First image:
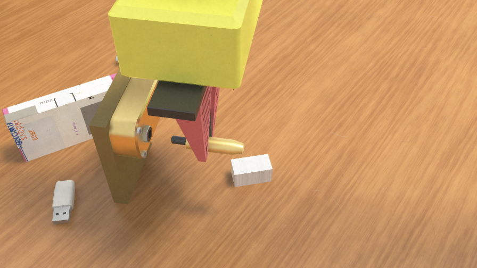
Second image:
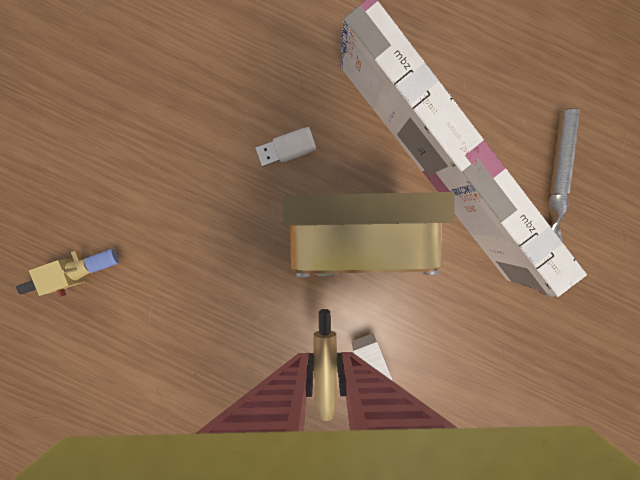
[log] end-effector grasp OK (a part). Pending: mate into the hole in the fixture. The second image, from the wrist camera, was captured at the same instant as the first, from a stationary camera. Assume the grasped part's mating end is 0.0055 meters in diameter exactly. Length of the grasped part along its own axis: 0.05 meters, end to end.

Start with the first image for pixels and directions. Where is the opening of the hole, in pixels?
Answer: (149, 134)
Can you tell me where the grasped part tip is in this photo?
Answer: (171, 139)
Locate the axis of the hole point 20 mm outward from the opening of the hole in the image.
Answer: (177, 137)
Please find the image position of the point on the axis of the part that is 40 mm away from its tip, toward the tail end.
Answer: (229, 146)
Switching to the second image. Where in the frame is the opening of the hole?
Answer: (326, 274)
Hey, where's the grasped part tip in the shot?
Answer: (324, 310)
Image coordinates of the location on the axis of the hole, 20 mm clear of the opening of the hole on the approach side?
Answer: (327, 318)
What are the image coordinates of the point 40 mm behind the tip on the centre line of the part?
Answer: (326, 395)
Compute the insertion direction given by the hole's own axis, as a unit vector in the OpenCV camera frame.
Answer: [-0.02, -1.00, -0.08]
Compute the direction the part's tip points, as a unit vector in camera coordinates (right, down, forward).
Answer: [-0.02, -1.00, -0.08]
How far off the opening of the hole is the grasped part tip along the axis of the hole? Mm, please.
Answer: 16 mm
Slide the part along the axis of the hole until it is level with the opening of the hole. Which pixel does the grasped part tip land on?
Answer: (323, 274)
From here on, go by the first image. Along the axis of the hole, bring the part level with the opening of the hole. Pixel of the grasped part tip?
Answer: (149, 136)
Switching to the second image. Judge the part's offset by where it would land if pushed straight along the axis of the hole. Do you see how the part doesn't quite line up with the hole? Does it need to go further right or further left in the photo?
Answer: It needs to go further right.
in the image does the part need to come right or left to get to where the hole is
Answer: right
